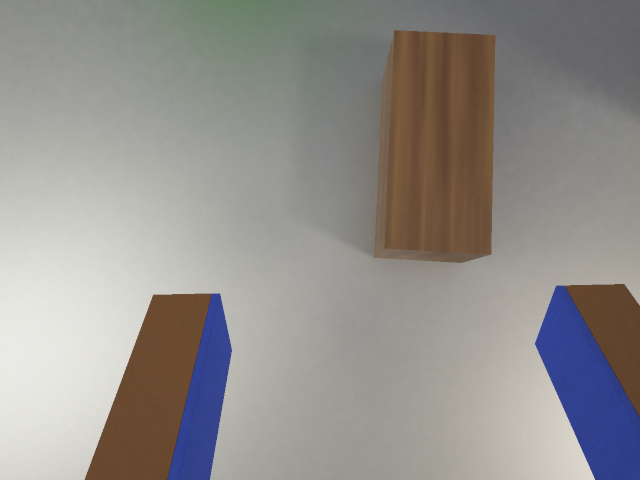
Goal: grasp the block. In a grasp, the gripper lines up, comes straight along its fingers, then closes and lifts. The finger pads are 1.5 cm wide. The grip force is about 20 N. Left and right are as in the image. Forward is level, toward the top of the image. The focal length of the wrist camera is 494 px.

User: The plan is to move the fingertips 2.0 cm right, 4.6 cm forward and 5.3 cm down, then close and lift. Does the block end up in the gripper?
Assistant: Yes

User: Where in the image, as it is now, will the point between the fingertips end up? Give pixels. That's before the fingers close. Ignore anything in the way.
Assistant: (428, 153)

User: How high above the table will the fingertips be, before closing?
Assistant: 1.4 cm
